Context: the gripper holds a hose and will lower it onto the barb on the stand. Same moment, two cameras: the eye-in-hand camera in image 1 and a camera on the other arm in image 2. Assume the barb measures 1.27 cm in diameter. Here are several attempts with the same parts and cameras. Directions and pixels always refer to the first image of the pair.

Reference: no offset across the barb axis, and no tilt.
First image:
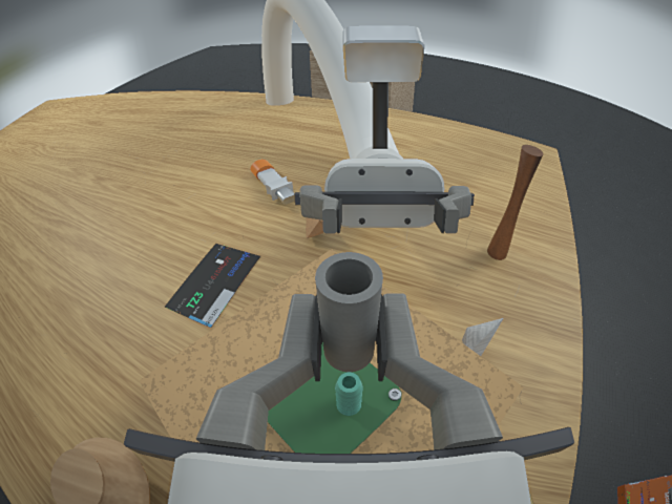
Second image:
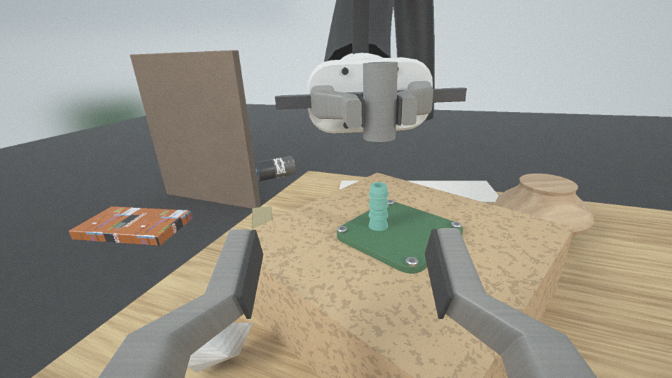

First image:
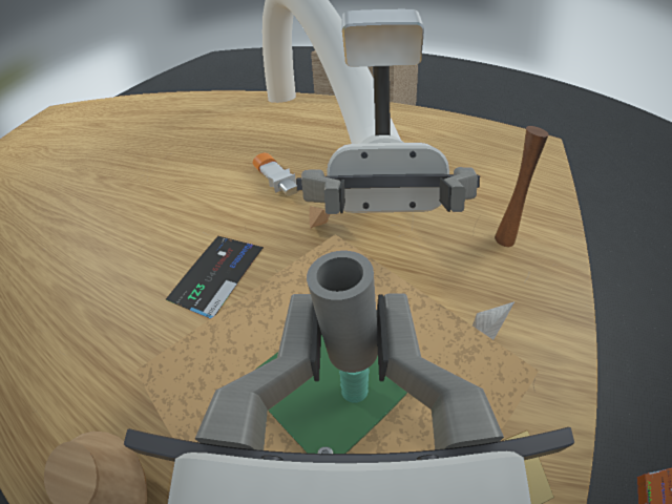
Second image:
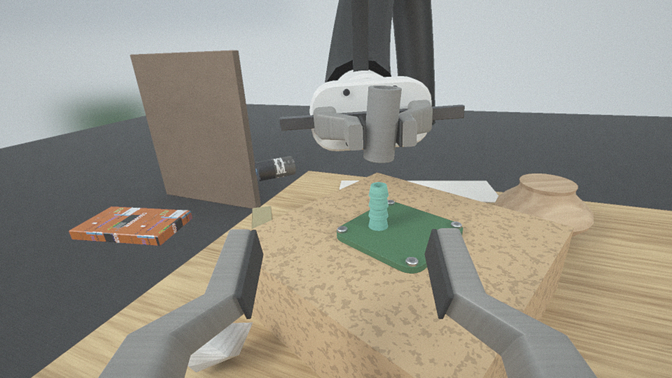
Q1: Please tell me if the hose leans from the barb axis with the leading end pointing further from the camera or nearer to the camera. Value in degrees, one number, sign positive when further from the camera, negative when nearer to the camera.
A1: -1
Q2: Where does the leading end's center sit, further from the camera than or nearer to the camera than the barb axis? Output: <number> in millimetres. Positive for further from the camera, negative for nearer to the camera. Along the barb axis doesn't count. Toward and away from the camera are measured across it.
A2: -3
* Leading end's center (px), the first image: [353, 350]
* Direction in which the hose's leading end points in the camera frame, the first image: [0.12, 0.73, 0.68]

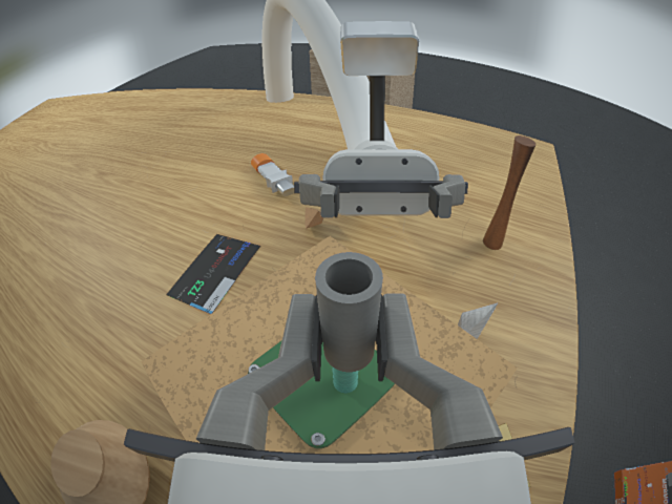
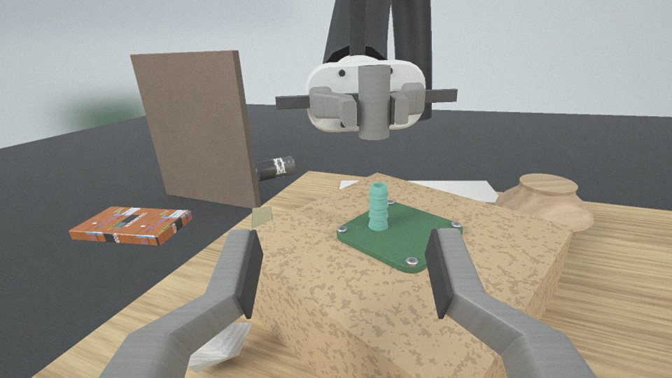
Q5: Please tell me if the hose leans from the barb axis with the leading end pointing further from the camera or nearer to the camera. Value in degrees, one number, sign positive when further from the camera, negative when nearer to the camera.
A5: 0
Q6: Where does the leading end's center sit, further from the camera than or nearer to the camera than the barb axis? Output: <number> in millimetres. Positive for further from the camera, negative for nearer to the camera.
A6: -12
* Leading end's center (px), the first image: [349, 350]
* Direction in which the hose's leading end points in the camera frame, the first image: [0.02, 0.71, 0.71]
